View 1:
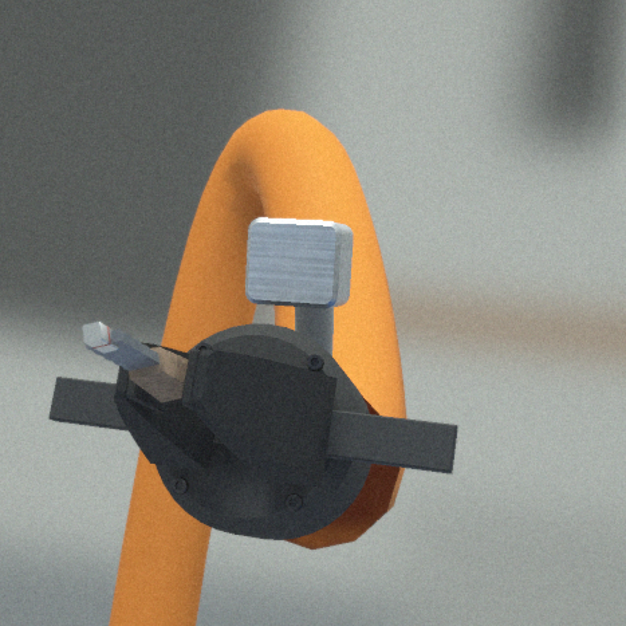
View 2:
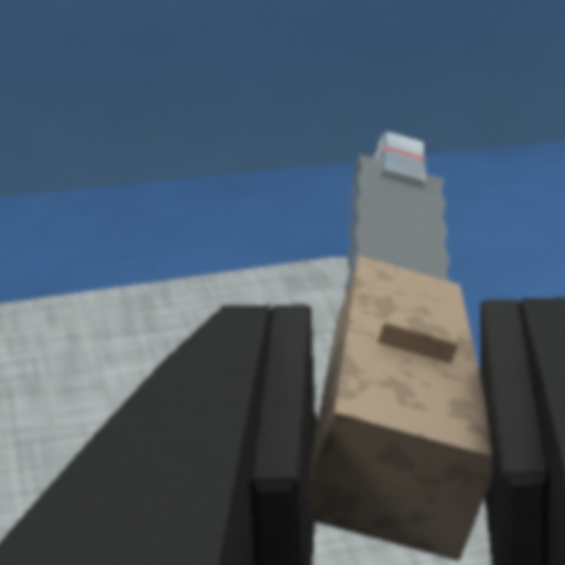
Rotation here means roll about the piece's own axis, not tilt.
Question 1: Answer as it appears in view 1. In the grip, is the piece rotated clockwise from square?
No
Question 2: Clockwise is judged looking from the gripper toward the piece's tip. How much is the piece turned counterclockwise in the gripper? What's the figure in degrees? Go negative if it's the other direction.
-19
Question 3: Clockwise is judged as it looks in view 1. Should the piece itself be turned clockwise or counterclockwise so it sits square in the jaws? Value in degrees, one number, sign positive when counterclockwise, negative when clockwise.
-19
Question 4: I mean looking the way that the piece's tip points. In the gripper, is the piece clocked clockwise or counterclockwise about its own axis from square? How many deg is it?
19° clockwise
